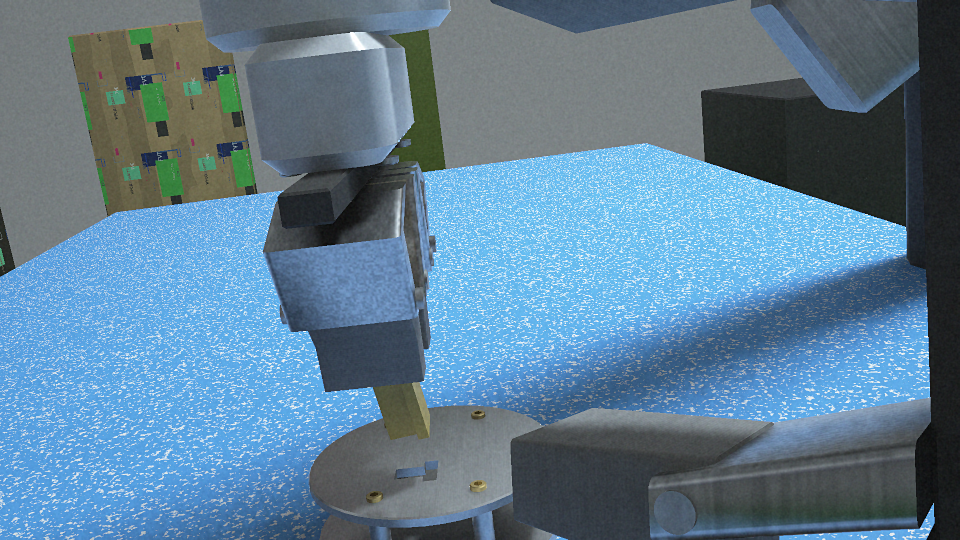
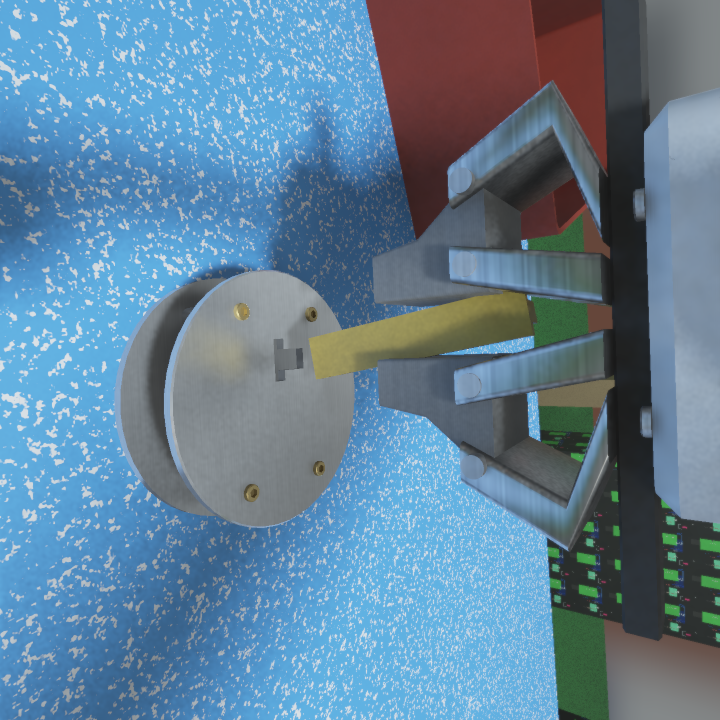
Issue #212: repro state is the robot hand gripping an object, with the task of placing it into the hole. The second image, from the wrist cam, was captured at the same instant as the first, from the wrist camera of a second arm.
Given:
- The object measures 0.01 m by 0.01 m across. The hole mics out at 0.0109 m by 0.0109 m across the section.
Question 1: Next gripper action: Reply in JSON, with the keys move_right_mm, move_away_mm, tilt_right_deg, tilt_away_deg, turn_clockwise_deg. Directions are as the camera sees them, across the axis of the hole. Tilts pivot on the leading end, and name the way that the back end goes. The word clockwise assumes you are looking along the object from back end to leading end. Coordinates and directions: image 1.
{"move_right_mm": -0.1, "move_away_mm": 0.0, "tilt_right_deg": 9, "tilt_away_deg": 8, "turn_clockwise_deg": 0}
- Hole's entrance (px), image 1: (416, 472)
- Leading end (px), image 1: (410, 430)
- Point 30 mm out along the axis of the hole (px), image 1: (399, 360)
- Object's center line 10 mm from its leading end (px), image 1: (399, 397)
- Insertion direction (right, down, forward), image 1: [0.12, 0.96, 0.24]
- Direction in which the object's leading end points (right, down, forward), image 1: [0.24, 0.89, 0.39]
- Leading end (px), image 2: (323, 358)
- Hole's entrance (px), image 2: (289, 359)
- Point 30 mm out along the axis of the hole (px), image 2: (387, 356)
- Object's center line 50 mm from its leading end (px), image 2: (529, 311)
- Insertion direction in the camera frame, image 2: [-0.82, 0.02, 0.57]
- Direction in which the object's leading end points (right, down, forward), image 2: [-0.87, 0.19, 0.46]
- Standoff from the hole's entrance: 11.4 mm
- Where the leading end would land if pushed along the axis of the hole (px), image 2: (289, 359)
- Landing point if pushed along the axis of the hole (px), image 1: (416, 472)
